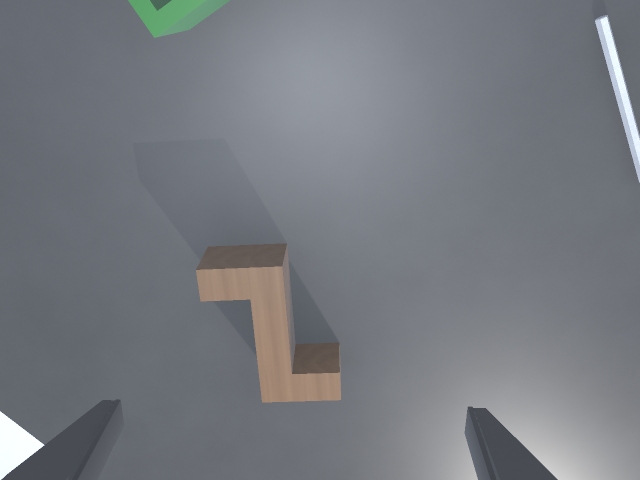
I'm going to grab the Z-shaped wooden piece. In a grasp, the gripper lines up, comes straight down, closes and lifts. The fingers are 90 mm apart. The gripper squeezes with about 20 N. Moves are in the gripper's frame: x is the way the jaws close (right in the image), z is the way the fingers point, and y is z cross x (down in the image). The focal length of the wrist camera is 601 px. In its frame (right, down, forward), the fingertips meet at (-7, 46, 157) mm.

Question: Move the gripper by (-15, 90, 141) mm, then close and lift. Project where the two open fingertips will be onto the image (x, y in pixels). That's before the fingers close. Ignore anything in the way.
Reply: (201, 380) and (368, 383)

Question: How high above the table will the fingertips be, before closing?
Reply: 14 mm

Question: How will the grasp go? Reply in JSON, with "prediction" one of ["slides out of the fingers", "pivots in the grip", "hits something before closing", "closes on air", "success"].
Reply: {"prediction": "success"}
